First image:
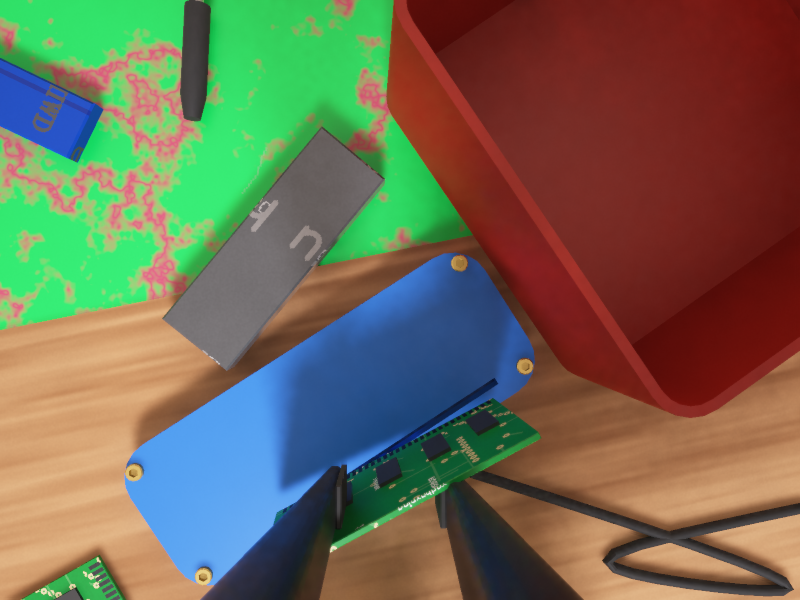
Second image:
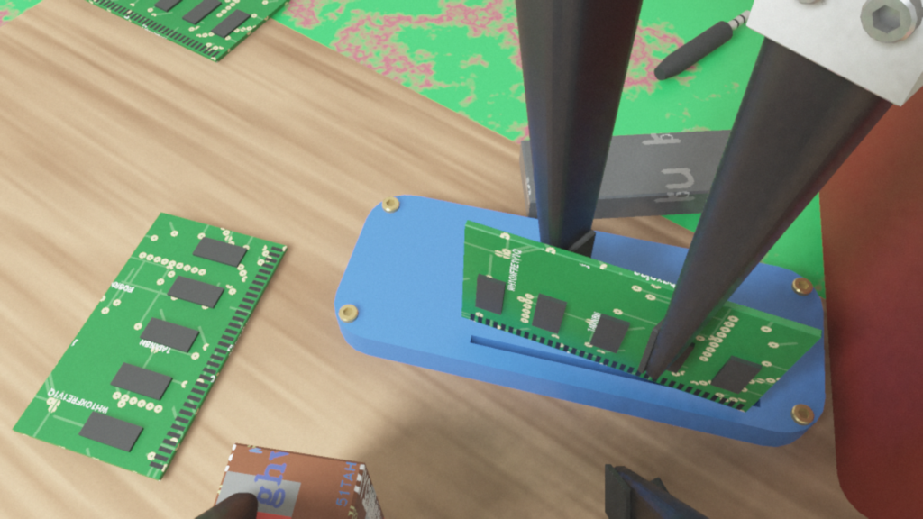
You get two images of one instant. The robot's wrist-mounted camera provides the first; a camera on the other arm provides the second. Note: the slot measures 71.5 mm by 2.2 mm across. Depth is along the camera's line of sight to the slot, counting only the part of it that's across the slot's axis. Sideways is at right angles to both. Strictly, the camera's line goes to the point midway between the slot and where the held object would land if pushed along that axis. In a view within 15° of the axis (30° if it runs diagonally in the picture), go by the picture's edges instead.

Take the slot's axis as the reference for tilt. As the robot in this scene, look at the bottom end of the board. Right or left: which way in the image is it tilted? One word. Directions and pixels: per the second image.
left
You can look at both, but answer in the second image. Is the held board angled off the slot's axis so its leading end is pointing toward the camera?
no
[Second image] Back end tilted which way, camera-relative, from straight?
Toward the camera.
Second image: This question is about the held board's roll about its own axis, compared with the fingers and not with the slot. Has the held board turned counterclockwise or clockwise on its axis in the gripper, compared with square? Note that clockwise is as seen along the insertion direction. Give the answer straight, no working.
counterclockwise
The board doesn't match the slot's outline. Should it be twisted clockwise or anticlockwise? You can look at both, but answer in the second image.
anticlockwise
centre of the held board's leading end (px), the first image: x=387, y=456
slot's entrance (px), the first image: x=396, y=445
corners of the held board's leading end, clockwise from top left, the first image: x=281, y=509, x=488, y=399, x=490, y=404, x=283, y=514
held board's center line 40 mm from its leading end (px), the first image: x=401, y=507
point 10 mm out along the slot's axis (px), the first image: x=398, y=455
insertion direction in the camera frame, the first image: [-0.05, -0.01, 1.00]
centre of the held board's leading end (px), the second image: x=599, y=360
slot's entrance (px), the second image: x=611, y=370
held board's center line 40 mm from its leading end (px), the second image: x=635, y=278
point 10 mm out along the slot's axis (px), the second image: x=618, y=351
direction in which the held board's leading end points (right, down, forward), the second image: [-0.02, 0.52, 0.85]
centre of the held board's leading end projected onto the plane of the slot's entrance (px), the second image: x=597, y=367
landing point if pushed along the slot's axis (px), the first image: x=387, y=452
